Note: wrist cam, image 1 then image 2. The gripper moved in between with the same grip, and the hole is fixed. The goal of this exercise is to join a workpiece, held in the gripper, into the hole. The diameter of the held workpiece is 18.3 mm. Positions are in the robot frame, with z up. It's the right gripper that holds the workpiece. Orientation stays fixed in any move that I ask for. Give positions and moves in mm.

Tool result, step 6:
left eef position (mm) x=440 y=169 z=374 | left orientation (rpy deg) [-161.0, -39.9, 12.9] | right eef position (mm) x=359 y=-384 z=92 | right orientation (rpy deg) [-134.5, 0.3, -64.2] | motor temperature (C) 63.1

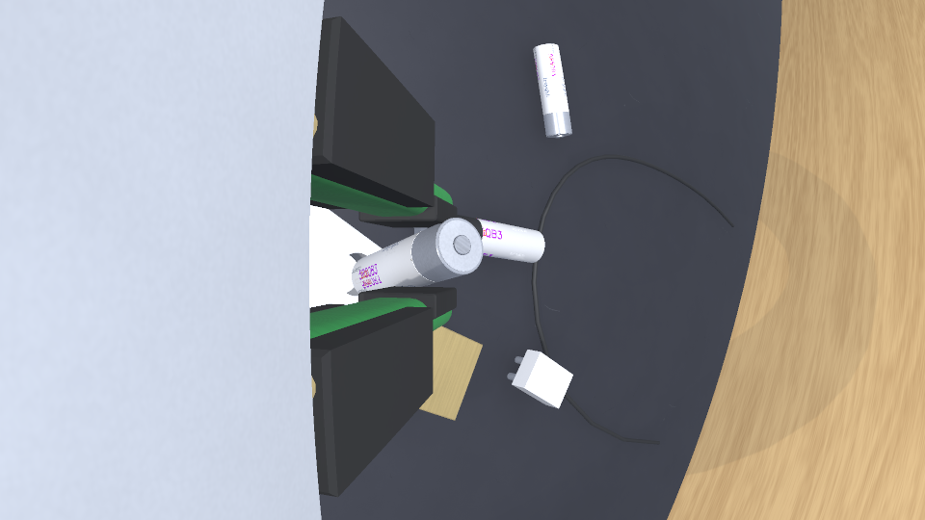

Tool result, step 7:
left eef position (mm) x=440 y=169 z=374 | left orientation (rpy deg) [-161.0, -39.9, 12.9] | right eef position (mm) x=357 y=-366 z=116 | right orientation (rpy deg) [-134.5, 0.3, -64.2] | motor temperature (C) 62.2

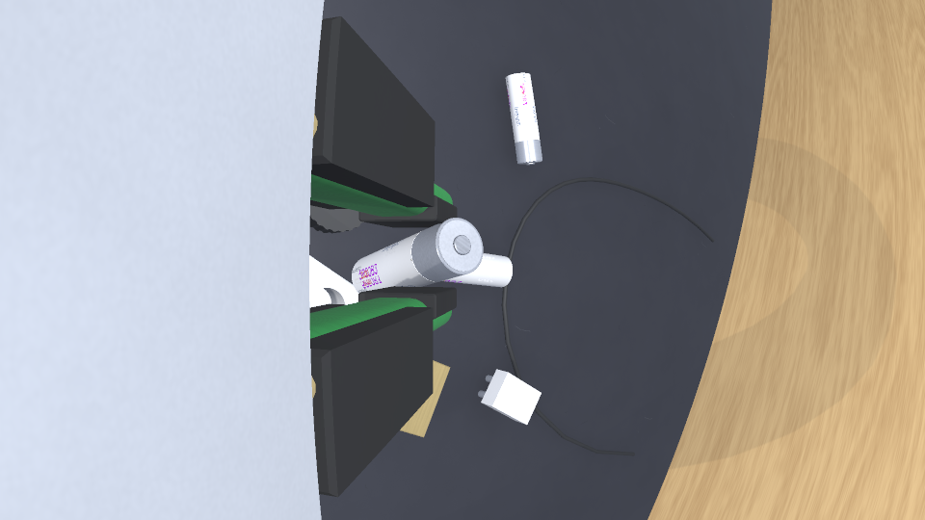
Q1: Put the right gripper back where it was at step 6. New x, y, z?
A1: x=359 y=-384 z=92
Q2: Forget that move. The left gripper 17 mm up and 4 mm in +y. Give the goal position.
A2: x=440 y=173 z=391
